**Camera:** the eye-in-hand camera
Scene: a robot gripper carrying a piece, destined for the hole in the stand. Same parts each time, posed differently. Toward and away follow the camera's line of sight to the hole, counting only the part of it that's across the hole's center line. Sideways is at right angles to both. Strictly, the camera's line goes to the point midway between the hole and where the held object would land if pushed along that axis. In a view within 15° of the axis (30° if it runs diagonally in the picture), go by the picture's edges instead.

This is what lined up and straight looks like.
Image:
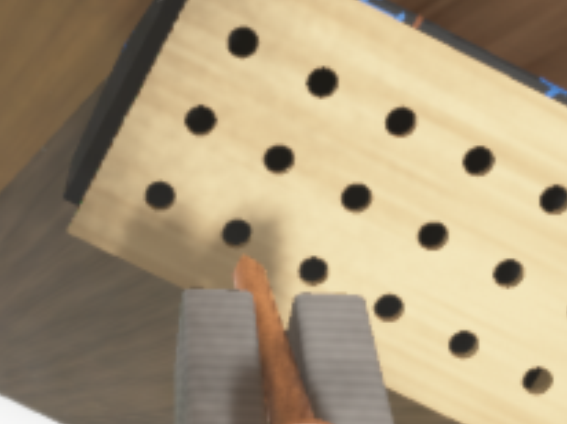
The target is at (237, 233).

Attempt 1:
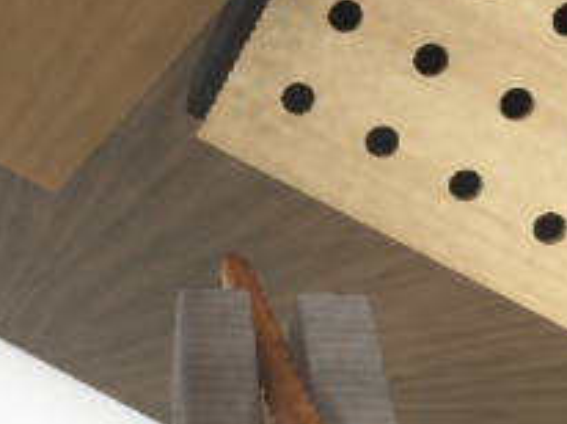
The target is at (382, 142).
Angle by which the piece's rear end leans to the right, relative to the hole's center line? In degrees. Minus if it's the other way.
7
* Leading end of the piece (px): (228, 251)

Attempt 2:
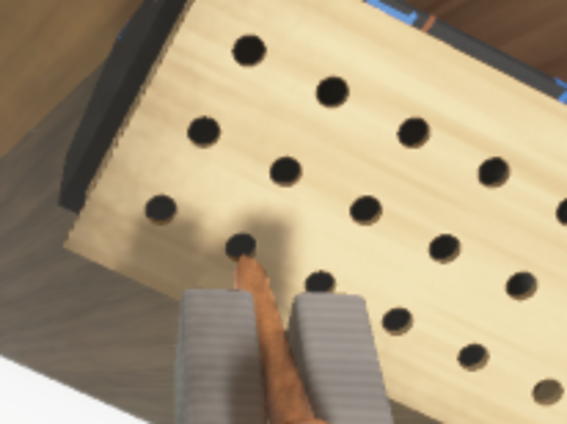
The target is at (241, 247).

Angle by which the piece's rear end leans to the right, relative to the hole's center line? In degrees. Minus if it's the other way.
0
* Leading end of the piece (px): (243, 256)

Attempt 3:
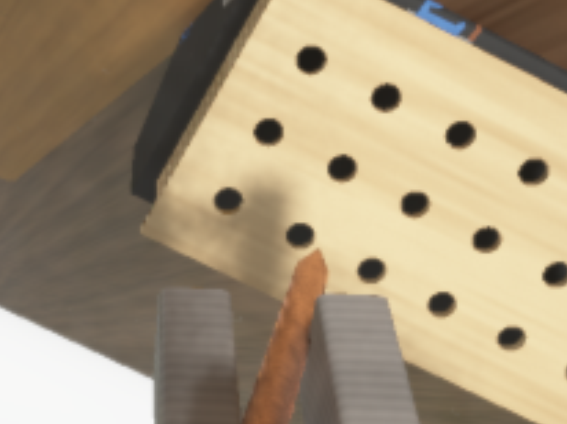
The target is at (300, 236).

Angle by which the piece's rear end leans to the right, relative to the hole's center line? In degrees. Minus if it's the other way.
-16
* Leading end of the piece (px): (318, 250)

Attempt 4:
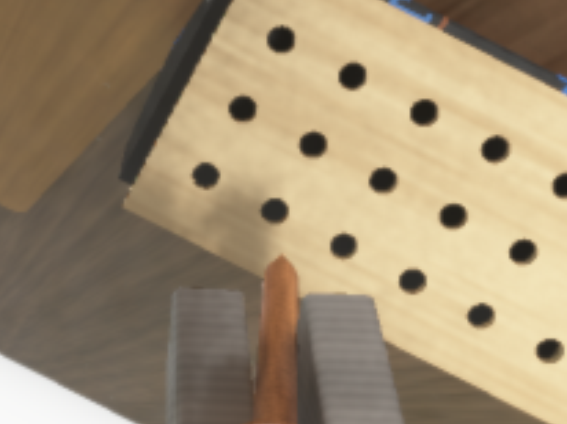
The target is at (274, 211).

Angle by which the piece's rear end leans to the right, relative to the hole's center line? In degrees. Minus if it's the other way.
-6
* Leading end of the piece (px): (281, 256)

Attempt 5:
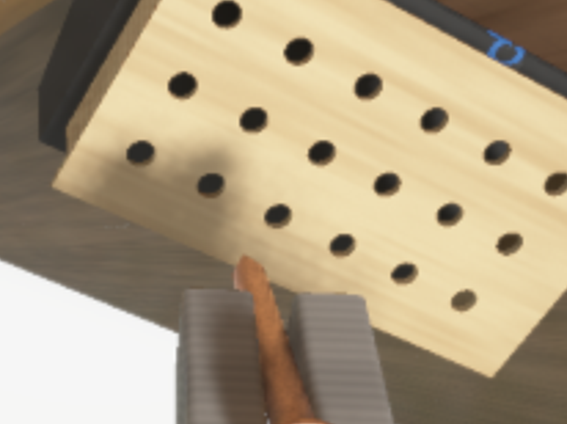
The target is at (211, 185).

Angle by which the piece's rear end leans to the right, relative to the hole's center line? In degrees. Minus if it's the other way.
-2
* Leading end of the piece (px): (243, 256)
